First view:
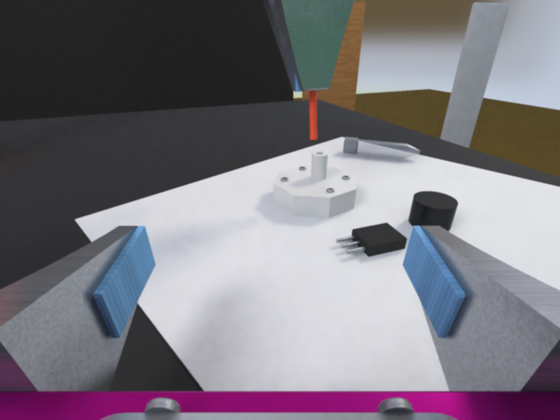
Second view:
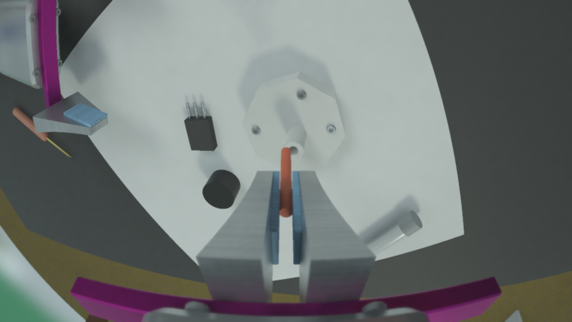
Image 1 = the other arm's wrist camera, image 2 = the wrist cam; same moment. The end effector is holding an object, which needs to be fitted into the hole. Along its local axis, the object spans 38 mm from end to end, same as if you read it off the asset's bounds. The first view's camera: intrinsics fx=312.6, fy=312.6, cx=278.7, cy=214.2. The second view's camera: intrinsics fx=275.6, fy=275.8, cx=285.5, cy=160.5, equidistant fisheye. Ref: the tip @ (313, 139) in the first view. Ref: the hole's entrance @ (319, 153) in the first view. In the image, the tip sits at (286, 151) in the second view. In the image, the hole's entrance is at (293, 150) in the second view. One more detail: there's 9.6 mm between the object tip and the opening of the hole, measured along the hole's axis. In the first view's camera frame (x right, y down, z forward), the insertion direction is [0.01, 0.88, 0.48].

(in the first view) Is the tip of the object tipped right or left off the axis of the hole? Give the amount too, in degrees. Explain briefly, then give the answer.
Tip at (313, 139)
20 mm back along its center line: (313, 103)
If it were straight, that would be at (315, 104)
The difference has a component of 2.4 px left
At about 1.77 px/mm, that's 2.4 / 1.77 = 1.4 mm
Its rear end leans asin(1.4 / 20) = 4° that way, so its tip points right
Final answer: right, 4°

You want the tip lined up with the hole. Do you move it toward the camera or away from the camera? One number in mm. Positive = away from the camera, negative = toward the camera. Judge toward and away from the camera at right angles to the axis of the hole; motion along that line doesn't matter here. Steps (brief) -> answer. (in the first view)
The first view: tip at (313, 139), hole at (319, 153)
The second view: tip at (286, 151), hole at (293, 150)
Let g be the gap along the axis, d the offset away from the first view's camera, and s the offset to the right in the first view
s ≈ -4.1 mm
In the first view it looks 8.0 mm out along the axis: 0.95 g + 0.3 d = 8.0
In the second view it looks -3.0 mm across the axis (right is positive): 0.99 d - 0.17 s = -3.0
Solving: g = 9.6 mm, d = -3.7 mm
Final answer: 3.7

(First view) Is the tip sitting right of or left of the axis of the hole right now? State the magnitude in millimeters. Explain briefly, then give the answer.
Tip at (313, 139), hole at (319, 153)
Gap along the axis ≈ 9.6 mm
Pushed straight in, it lands at (313, 154)
Its miss has a component of 6.8 px left
Scale that way ≈ 1.64 px/mm
Offset = 6.8 / 1.64 = 4.1 mm
Final answer: left, 4.1 mm

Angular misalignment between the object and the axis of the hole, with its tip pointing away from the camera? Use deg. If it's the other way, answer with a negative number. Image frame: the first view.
-8
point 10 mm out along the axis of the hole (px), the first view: (320, 137)
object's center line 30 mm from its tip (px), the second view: (286, 196)
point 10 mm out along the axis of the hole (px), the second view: (290, 162)
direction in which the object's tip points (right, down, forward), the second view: [0.00, -0.54, 0.84]
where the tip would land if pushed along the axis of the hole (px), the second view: (289, 140)

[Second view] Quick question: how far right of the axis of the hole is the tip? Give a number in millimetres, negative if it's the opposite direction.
-3.1
